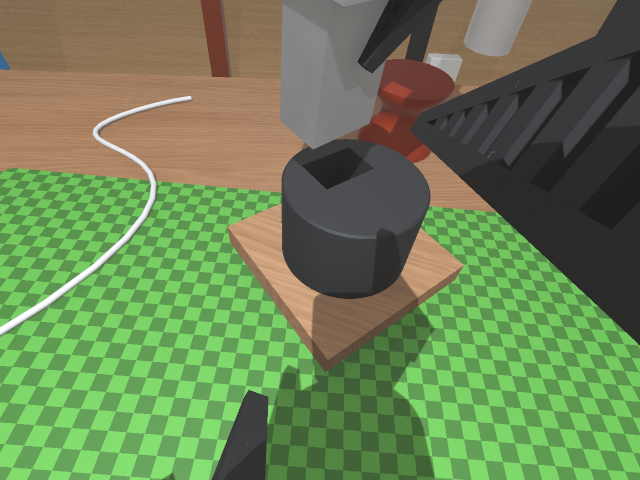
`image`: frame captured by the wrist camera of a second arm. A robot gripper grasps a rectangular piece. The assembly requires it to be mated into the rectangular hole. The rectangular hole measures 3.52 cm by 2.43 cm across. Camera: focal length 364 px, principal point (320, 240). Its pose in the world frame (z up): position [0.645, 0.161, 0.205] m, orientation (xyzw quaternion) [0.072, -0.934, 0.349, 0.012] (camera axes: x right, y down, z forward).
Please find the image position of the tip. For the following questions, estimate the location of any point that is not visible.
(325, 124)
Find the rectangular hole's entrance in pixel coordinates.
(338, 167)
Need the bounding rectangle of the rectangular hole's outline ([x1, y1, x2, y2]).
[301, 147, 374, 189]
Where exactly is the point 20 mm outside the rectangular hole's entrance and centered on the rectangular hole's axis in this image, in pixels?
(342, 137)
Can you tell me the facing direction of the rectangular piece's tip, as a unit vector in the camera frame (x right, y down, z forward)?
[-0.11, 0.60, 0.79]
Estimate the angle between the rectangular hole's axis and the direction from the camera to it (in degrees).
53
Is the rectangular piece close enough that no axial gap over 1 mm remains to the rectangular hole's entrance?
No
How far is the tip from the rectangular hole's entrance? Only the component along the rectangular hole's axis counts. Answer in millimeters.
38.6 mm
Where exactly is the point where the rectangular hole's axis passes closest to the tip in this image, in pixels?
(346, 105)
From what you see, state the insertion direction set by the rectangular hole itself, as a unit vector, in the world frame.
[0.00, 0.00, -1.00]
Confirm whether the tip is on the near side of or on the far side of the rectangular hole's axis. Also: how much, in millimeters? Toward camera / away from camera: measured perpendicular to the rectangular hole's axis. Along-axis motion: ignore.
19.5 mm to the near side
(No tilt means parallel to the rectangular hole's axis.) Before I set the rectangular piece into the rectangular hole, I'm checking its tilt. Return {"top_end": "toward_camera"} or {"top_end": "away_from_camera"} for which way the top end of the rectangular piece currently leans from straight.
{"top_end": "toward_camera"}
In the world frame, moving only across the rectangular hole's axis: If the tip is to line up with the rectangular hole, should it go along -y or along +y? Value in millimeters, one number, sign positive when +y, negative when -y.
-19.9
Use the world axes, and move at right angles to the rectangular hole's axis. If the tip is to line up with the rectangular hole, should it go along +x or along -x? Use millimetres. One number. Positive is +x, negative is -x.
-8.7
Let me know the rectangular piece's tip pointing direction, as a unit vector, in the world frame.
[0.05, -0.06, -1.00]
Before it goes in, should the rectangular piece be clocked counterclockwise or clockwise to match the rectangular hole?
clockwise
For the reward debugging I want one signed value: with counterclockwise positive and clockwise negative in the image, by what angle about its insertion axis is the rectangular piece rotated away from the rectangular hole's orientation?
4°
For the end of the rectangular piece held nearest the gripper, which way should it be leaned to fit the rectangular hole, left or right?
left
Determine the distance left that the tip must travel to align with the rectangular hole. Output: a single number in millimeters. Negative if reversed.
-9.4
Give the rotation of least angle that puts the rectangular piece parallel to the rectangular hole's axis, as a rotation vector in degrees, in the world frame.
[3, 3, 0]
